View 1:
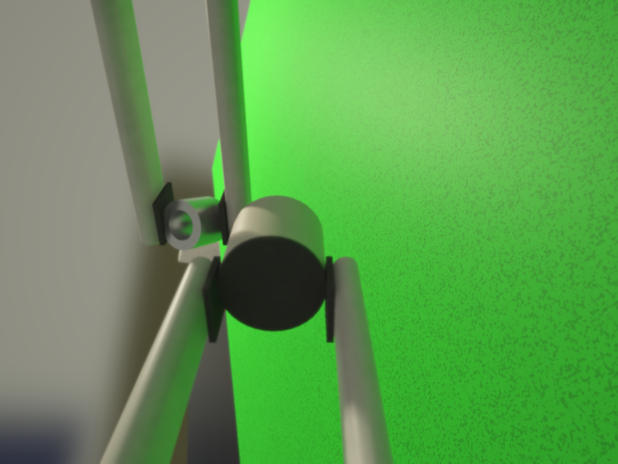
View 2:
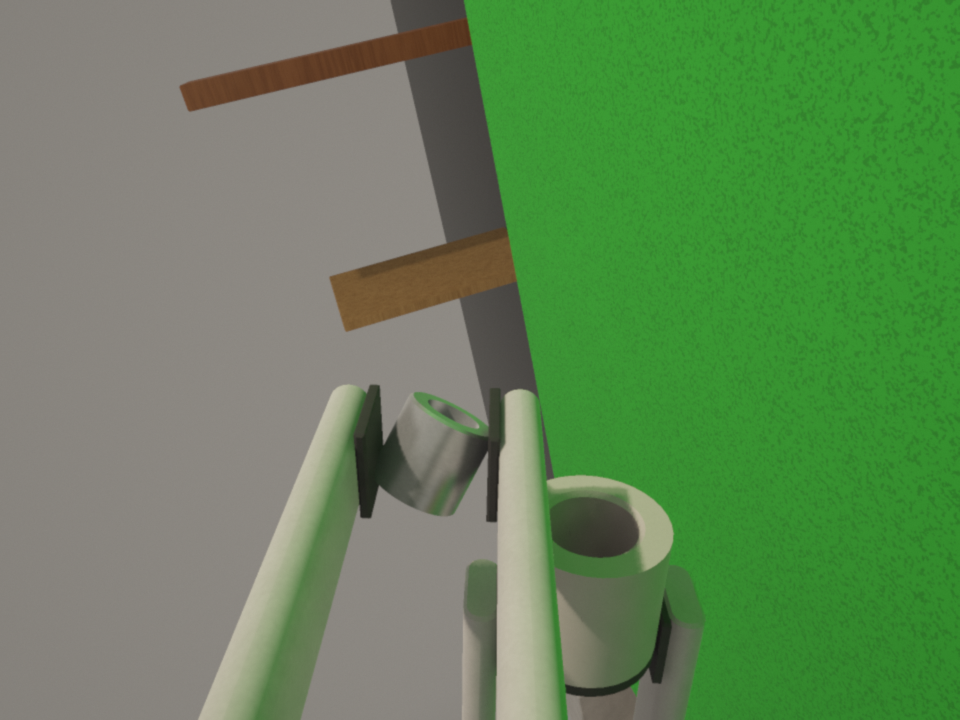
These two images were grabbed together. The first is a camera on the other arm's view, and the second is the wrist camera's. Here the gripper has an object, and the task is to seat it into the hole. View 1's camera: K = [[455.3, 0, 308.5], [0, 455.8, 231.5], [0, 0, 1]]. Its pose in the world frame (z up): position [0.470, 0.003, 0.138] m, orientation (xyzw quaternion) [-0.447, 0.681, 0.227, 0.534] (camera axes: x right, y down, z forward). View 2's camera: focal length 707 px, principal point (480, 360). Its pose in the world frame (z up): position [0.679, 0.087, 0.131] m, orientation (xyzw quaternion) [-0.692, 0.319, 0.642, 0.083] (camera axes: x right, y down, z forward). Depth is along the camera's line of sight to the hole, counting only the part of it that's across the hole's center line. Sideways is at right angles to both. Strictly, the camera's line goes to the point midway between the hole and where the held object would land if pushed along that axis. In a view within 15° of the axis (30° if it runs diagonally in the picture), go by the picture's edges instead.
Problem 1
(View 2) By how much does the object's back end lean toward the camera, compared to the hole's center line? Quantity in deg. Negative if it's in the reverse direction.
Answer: -19
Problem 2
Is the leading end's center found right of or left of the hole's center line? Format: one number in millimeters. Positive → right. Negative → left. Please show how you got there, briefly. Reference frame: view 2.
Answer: Leading end at (413, 489), hole at (592, 521)
Gap along the axis ≈ 6.9 mm
Pushed straight in, it lands at (414, 519)
Its miss has a component of 177.7 px left
Scale that way ≈ 5.22 px/mm
Offset = 177.7 / 5.22 = 34.0 mm
So: -34.0
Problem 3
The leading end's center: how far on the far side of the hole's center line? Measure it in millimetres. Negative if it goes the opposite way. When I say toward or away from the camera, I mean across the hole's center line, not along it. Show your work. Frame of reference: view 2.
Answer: View 2: leading end at (413, 489), hole at (592, 521)
View 1: leading end at (180, 225), hole at (278, 237)
Let g be the gap along the axis, d the offset away from view 2's camera, and s the offset to the right in view 2
s ≈ -34.0 mm
In view 2 it looks 1.1 mm out along the axis: 0.79 g + 0.61 d + 0.09 s = 1.1
In view 1 it looks -0.1 mm out along the axis: 0.48 g - 0.87 d + 0.15 s = -0.1
Solving: g = 6.8 mm, d = -2.0 mm
So: -2.0
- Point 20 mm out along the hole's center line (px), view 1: (281, 211)
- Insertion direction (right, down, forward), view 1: [0.00, 0.46, -0.89]
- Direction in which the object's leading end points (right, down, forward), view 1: [-0.44, 0.14, -0.89]
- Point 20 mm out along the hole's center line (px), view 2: (601, 432)
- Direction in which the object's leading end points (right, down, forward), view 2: [-0.46, 0.88, 0.12]
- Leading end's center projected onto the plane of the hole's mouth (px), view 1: (175, 234)
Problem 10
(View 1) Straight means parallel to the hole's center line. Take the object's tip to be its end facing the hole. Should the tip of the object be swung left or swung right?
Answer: It should be swung right.
